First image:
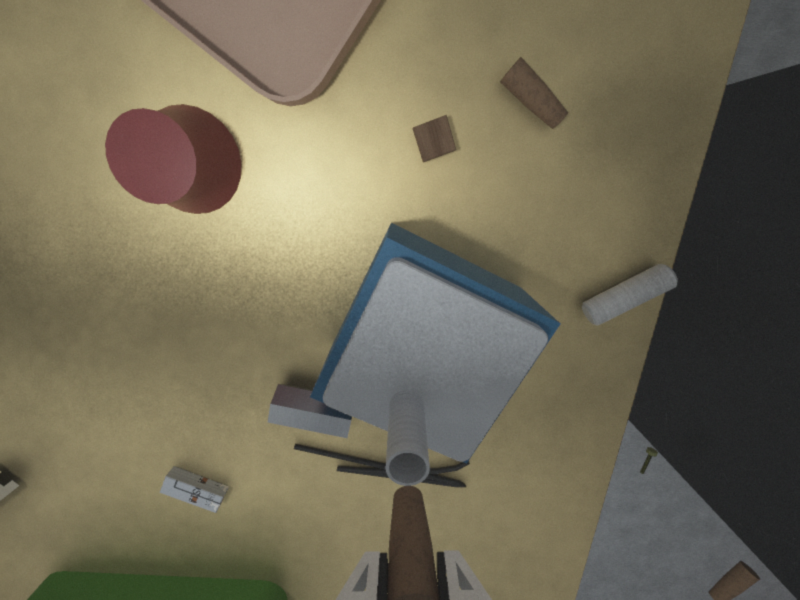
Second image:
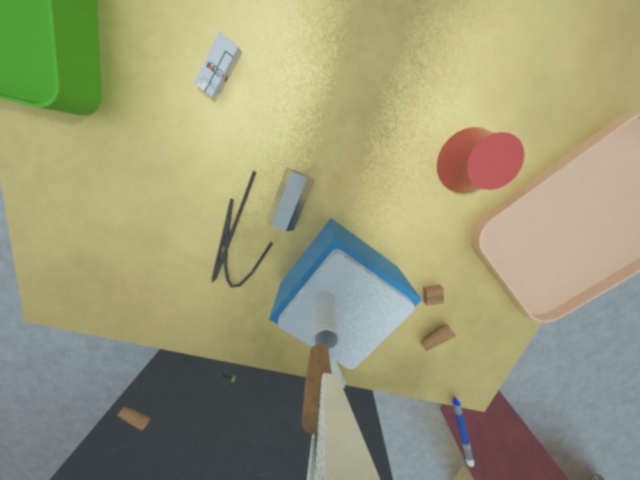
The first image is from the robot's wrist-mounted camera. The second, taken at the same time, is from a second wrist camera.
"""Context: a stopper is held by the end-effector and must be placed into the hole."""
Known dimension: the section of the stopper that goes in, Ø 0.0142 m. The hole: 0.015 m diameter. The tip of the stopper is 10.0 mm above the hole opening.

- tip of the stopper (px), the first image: [408, 497]
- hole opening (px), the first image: [407, 468]
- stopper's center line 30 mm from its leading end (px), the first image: [412, 577]
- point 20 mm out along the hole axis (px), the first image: [408, 510]
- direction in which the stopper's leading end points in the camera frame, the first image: [-0.02, -0.31, 0.95]
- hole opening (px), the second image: [326, 339]
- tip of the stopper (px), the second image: [319, 351]
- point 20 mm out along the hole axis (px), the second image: [327, 366]
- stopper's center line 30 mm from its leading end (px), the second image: [319, 401]
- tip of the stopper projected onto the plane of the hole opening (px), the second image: [319, 338]
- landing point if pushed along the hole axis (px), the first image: [407, 477]

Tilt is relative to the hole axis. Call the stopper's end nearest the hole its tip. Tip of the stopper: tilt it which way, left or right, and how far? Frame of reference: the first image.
2° to the right

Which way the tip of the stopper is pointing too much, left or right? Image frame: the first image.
It points too much to the left.

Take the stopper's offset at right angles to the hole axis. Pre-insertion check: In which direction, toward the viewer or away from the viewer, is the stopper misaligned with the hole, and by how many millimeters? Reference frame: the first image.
Away from the viewer, 4.4 mm

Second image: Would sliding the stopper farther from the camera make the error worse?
No
